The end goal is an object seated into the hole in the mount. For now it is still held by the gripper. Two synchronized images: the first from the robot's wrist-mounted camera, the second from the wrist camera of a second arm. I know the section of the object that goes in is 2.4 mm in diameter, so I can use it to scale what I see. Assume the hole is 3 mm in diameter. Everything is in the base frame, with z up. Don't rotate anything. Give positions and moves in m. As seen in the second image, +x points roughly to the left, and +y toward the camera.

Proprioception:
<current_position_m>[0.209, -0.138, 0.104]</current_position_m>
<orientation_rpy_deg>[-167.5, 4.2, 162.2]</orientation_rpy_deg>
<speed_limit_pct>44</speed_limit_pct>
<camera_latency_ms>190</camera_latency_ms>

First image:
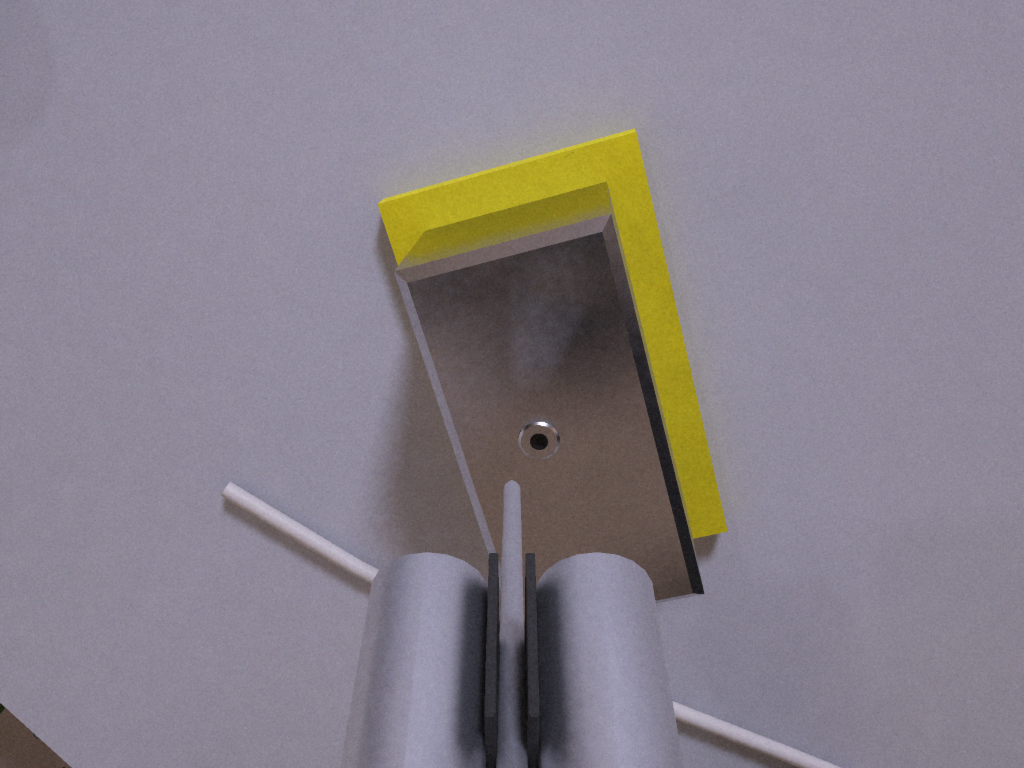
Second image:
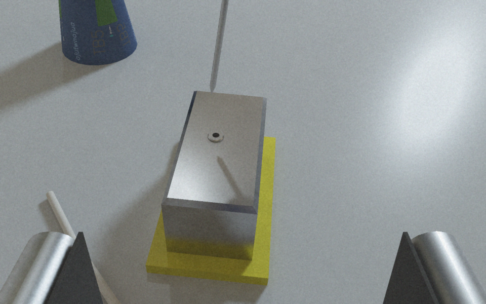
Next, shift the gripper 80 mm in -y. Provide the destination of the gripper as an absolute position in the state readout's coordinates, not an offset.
[0.209, -0.218, 0.104]

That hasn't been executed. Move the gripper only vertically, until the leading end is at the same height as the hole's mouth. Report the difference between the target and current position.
[0.000, 0.000, -0.019]
